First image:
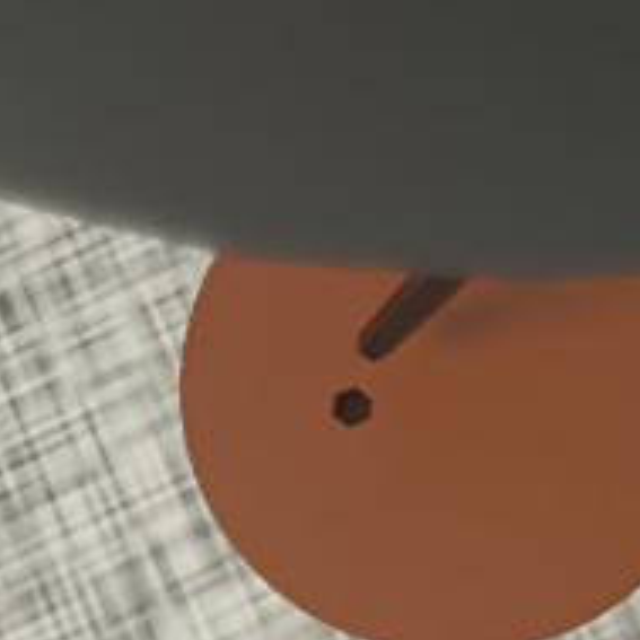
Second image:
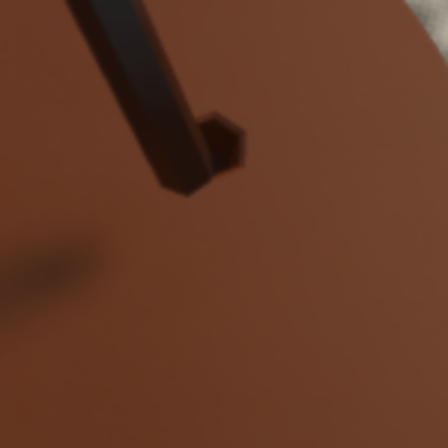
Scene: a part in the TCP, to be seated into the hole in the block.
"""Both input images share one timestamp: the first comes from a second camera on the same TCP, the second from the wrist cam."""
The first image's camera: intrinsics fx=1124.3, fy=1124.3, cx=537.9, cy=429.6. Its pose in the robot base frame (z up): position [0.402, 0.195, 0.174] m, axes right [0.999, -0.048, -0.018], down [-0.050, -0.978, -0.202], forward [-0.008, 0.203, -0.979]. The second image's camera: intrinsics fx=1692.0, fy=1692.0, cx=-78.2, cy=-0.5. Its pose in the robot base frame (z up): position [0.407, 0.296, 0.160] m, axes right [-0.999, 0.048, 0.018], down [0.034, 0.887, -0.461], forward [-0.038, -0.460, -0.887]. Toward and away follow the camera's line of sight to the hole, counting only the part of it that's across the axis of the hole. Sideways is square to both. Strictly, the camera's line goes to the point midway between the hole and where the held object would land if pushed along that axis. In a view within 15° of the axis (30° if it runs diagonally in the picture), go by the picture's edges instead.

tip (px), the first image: [373, 345]
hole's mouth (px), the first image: [352, 405]
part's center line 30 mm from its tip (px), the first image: [420, 296]
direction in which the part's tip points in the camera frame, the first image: [-0.32, 0.12, 0.94]
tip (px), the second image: [186, 171]
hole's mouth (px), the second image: [212, 145]
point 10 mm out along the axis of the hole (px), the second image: [231, 103]
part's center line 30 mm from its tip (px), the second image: [107, 7]
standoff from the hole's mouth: 9.8 mm
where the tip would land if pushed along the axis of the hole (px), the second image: [170, 209]
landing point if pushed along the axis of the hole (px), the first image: [384, 362]

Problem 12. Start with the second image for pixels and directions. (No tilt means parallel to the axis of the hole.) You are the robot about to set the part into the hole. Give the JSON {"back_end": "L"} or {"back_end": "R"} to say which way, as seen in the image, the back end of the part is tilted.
{"back_end": "L"}

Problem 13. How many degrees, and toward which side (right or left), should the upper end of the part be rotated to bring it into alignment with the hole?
20° to the right

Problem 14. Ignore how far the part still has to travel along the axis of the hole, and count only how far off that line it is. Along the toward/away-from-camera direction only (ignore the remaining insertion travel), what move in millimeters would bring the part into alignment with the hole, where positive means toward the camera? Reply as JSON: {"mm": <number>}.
{"mm": -8.0}

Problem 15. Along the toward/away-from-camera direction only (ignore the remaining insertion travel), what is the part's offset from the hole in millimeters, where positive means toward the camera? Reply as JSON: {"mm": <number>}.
{"mm": 8.0}

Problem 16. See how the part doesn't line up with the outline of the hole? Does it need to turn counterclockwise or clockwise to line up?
clockwise

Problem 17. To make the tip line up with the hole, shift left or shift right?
right

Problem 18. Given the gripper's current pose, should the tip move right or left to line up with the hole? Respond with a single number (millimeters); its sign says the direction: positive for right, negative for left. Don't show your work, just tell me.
+1.3

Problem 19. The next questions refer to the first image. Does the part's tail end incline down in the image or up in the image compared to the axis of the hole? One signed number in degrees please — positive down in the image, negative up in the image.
+4

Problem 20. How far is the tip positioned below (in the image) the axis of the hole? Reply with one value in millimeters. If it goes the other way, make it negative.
-6.7

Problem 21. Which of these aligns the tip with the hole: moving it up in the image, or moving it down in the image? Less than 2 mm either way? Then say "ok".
down
